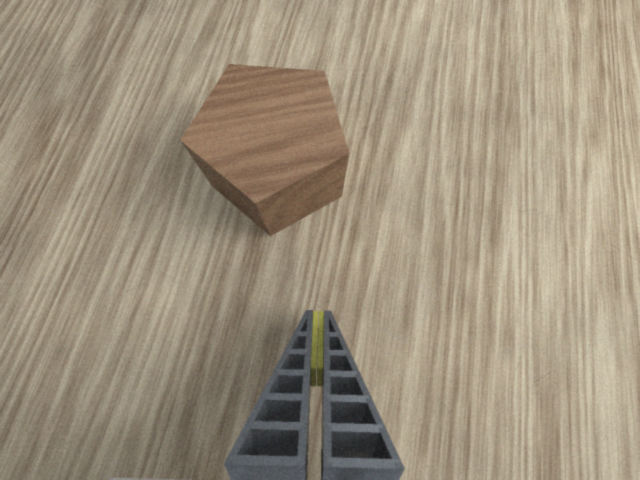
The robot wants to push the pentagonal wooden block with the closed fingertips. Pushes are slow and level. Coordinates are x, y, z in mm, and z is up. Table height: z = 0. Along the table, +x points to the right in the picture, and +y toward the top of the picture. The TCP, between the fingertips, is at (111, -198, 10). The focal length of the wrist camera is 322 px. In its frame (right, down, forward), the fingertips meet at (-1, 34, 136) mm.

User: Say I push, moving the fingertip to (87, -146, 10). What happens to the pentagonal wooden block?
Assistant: It slides, and turns clockwise by about 10° (seen from above).
